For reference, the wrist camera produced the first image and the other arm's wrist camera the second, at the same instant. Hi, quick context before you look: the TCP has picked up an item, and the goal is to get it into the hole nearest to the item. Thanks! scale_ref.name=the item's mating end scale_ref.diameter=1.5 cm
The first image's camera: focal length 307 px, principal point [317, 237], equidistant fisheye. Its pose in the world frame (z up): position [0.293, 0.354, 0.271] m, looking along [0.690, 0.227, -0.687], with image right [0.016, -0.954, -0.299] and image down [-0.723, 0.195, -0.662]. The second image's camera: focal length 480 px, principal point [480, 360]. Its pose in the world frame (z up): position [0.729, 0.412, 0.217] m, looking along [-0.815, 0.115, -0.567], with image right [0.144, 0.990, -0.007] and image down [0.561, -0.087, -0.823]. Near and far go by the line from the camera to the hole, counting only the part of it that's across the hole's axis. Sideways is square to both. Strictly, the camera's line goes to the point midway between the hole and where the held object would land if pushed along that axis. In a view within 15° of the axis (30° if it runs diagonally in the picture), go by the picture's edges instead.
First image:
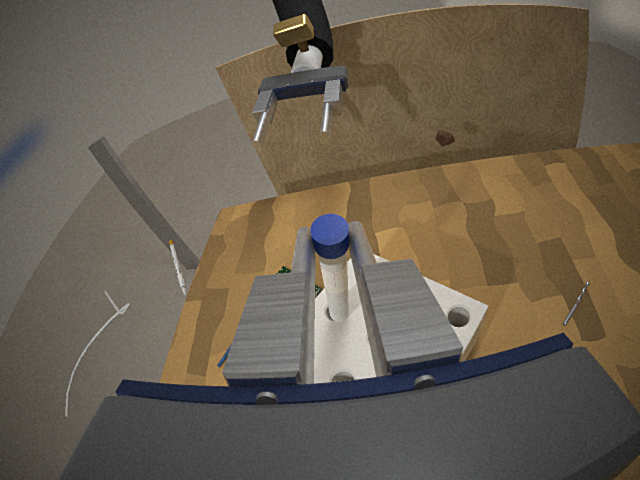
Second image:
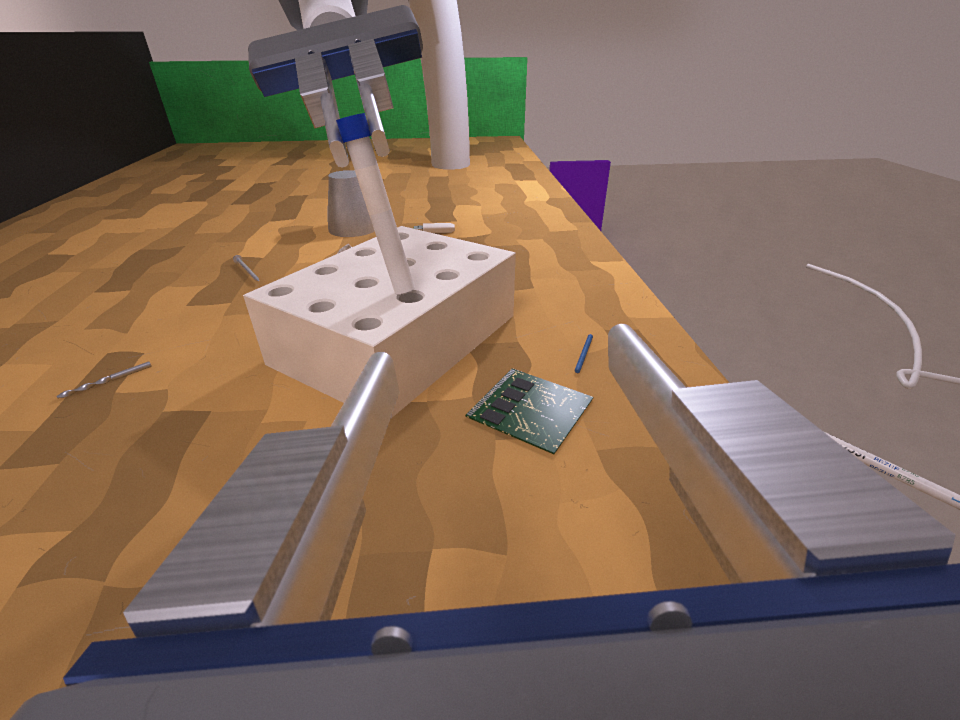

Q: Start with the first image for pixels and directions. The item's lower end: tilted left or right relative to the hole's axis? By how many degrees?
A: left, 7.0°
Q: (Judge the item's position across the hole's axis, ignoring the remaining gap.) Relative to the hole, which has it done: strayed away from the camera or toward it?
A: toward
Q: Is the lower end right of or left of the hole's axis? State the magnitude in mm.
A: right, 1.3 mm
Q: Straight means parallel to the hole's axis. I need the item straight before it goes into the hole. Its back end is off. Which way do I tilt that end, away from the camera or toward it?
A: Away from the camera.
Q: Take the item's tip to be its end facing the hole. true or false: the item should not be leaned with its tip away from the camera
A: true
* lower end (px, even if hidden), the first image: [339, 313]
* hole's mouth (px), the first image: [335, 309]
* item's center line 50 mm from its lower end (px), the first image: [336, 286]
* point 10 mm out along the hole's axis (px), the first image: [332, 303]
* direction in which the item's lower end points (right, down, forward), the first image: [0.10, 0.56, 0.82]
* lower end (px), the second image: [405, 291]
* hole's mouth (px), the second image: [410, 296]
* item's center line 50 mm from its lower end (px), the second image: [383, 221]
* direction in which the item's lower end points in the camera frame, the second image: [0.23, 0.87, 0.44]
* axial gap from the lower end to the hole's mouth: 1.9 mm
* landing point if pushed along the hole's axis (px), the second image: [405, 293]
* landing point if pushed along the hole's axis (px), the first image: [340, 314]
